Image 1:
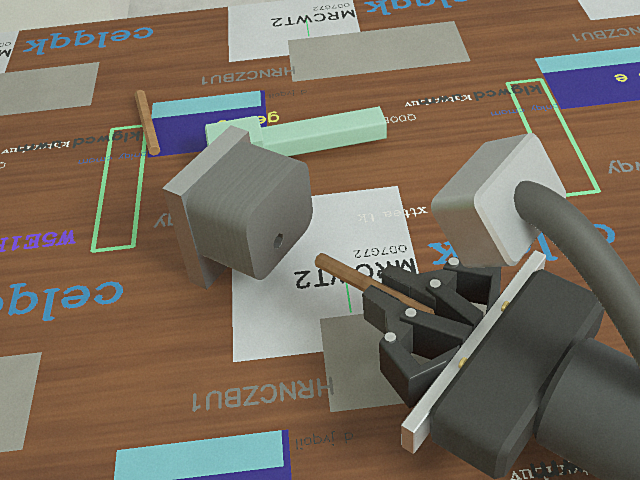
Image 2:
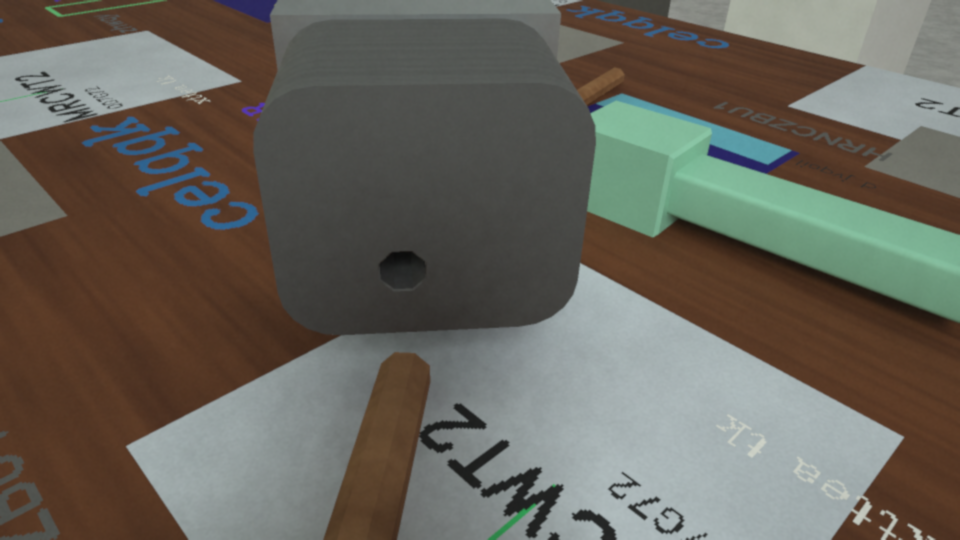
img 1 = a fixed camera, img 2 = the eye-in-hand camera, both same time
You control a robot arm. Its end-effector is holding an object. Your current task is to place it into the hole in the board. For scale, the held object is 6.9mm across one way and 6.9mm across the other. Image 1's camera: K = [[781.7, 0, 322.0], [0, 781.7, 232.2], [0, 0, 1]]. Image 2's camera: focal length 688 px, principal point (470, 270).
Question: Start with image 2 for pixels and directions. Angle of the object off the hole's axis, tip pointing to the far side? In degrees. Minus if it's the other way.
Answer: 7
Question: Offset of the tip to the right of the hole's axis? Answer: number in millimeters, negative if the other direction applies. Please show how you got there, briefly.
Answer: Tip at (406, 371), hole at (402, 271)
Gap along the axis ≈ 23.4 mm
Pushed straight in, it lands at (403, 276)
Its miss has a component of 0.1 px right
Scale that way ≈ 5.95 px/mm
Offset = 0.1 / 5.95 = 0.0 mm
Final answer: 0.0
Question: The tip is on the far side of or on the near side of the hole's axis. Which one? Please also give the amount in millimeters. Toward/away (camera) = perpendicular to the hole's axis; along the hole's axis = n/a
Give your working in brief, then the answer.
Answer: Image 2: tip at (406, 371), hole at (402, 271)
Image 1: tip at (319, 259), hole at (278, 241)
Let g be the gap along the axis, d the offset away from image 2's camera, and s the offset to the right in image 2
s ≈ 0.0 mm
In image 2 it looks 14.1 mm out along the axis: 0.57 g + 0.82 d = 14.1
In image 1 it looks 21.1 mm out along the axis: 0.89 g + 0.37 d + 0.28 s = 21.1
Solving: g = 23.3 mm, d = 1.0 mm
Final answer: 1.0 mm to the far side
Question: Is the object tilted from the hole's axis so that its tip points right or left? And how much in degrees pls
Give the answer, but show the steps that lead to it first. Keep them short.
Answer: Tip at (406, 371)
20 mm back along its center line: (378, 474)
If it were straight, that would be at (410, 487)
The difference has a component of 30.9 px left
At about 8.62 px/mm, that's 30.9 / 8.62 = 3.6 mm
Its tail end leans asin(3.6 / 20) = 10° that way, so its tip points right
Final answer: 10 degrees right
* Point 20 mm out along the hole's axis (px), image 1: (313, 255)
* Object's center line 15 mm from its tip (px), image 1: (342, 271)
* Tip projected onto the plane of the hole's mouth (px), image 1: (278, 242)
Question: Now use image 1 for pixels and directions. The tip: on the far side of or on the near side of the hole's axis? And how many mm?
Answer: 0.9 mm to the far side
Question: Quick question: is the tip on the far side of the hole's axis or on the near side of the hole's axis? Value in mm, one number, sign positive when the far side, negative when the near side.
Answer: 0.9
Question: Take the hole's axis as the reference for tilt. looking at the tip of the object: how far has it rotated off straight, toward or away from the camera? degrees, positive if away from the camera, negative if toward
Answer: +11°
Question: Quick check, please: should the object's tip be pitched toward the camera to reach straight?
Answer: Yes
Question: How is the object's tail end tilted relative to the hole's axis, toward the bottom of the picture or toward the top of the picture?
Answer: Down
